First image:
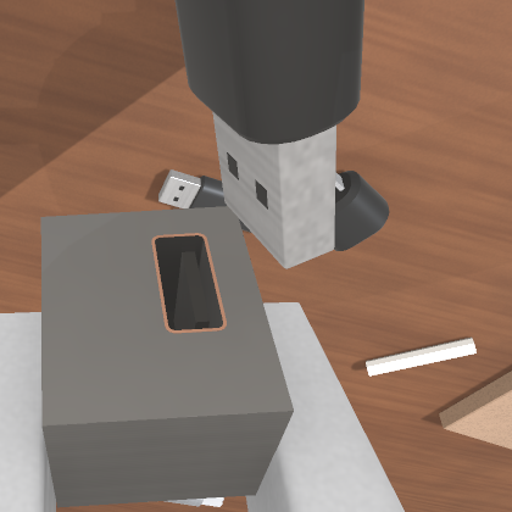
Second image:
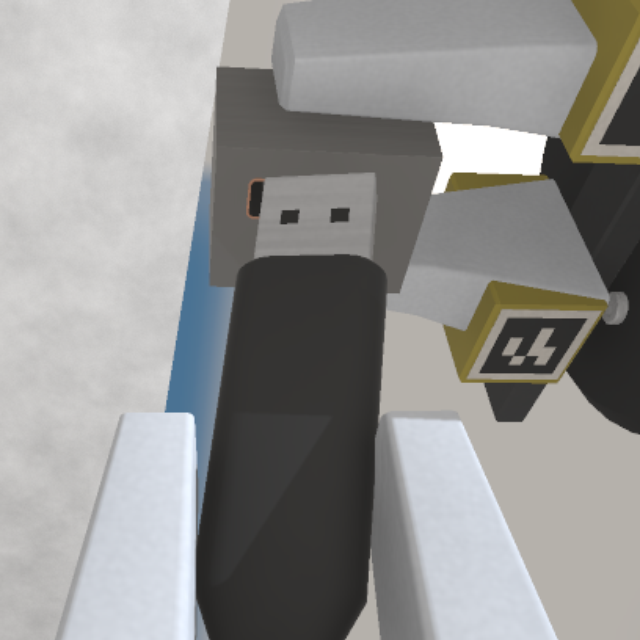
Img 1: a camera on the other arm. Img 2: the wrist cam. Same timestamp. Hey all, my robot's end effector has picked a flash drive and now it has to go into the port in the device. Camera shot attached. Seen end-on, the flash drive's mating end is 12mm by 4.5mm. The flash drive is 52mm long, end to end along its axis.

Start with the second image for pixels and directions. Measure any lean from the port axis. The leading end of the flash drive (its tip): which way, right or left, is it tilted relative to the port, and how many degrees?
Right, 10°
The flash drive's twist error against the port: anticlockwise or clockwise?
The twist error is anticlockwise.
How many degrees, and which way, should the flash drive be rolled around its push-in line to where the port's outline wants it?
14° clockwise.
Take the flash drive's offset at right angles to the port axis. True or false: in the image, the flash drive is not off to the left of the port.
True
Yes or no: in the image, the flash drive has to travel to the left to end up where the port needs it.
Yes
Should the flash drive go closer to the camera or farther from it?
Farther
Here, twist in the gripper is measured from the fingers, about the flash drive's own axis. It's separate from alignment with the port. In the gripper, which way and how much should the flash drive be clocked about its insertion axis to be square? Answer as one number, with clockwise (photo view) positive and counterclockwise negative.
12°
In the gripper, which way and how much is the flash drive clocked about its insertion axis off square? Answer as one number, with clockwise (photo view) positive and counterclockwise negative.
-12°
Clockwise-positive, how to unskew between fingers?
+12°
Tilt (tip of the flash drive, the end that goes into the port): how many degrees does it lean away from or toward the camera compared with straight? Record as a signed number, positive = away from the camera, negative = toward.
-11°
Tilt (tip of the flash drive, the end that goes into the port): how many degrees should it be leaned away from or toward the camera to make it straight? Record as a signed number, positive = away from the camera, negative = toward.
11°
